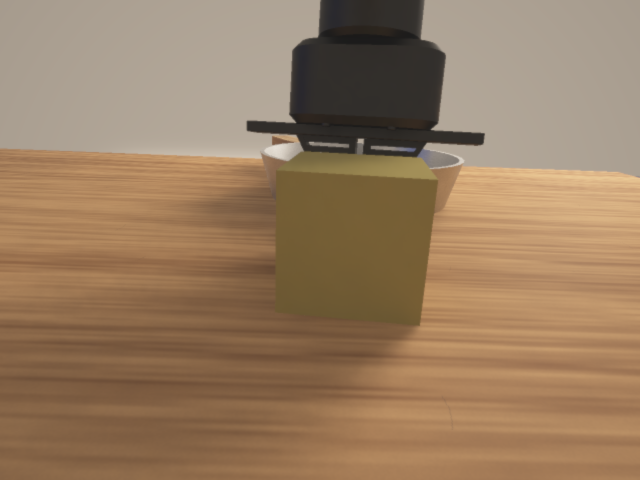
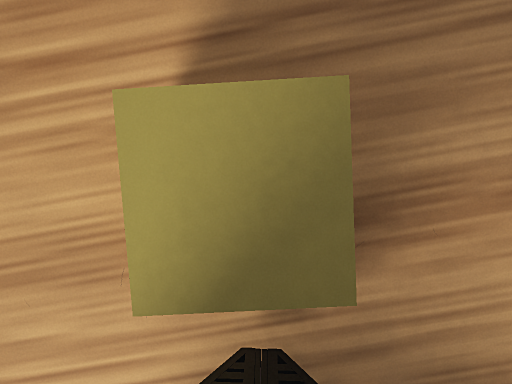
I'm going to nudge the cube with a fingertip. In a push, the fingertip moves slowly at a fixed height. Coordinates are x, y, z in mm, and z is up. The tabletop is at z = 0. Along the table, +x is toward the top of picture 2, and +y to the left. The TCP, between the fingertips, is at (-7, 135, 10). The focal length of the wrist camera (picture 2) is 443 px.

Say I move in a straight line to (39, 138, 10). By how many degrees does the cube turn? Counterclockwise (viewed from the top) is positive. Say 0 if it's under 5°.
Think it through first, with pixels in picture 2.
The push goes from (261, 356) to (252, 233).
In picture 2, it goes mostly up.
The center of mass is at (242, 188). Projected to the push's height, it's at (245, 182).
The push's line passes through the center of mass.
Pushing up, through the center of mass, slides it with almost no turn.
Answer: 0

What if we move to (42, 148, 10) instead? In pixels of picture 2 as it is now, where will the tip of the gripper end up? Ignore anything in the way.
(224, 222)
